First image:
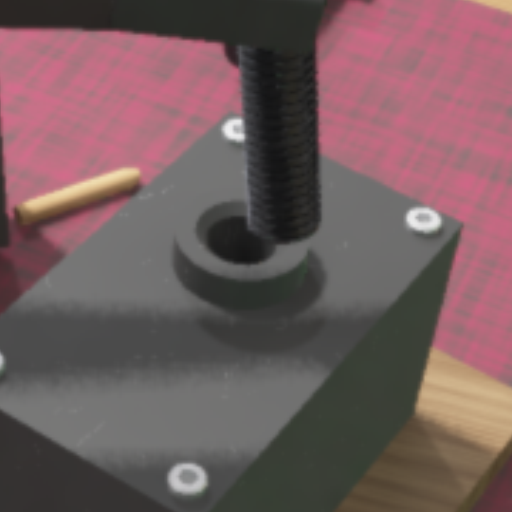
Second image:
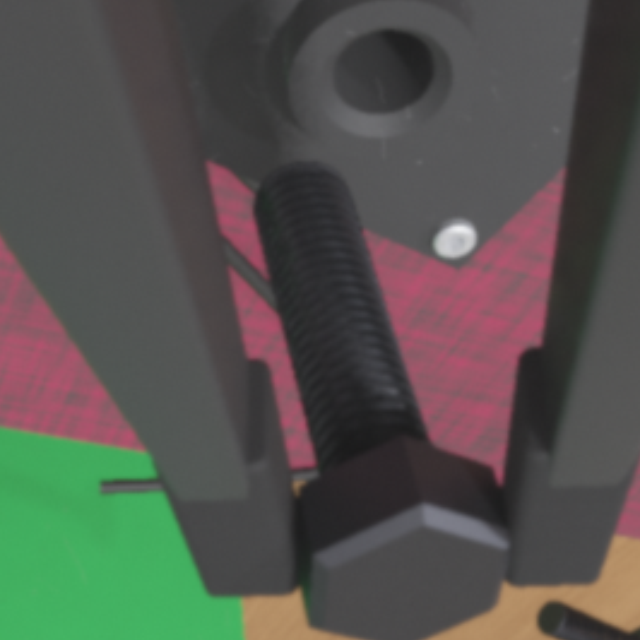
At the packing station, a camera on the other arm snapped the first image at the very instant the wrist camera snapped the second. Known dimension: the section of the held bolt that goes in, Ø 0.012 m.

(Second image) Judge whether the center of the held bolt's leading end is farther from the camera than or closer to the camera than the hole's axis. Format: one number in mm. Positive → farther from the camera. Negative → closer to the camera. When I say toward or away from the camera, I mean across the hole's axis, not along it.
4
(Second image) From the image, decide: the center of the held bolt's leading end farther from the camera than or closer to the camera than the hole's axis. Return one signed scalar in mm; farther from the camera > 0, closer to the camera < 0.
4
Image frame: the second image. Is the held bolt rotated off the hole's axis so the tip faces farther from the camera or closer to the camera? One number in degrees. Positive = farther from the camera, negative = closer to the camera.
8
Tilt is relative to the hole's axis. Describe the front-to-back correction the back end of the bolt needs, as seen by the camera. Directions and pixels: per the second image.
Leaning away from the camera
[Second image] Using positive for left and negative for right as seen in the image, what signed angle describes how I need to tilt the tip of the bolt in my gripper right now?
-6°
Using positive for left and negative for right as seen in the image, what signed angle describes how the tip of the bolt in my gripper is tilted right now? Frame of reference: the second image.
6°
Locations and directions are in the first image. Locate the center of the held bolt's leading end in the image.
[284, 223]
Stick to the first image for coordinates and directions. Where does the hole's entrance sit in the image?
[242, 232]
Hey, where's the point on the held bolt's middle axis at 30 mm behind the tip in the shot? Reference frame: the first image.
[277, 62]
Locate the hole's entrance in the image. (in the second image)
[385, 84]
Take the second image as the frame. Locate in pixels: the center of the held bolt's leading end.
[301, 201]
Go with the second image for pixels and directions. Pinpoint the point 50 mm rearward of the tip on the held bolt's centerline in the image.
[393, 521]
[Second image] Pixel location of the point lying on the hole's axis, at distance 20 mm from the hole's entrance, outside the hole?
[406, 208]
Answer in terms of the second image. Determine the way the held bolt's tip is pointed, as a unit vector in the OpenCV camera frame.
[-0.20, -0.79, 0.58]
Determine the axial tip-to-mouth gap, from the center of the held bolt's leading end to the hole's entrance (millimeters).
13 mm
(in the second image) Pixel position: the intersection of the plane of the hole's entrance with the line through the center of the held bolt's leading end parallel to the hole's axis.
[291, 125]
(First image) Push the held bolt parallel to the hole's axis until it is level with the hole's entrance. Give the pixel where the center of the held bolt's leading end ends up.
[275, 280]
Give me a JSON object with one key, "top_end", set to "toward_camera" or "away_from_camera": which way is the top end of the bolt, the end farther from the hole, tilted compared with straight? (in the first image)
{"top_end": "away_from_camera"}
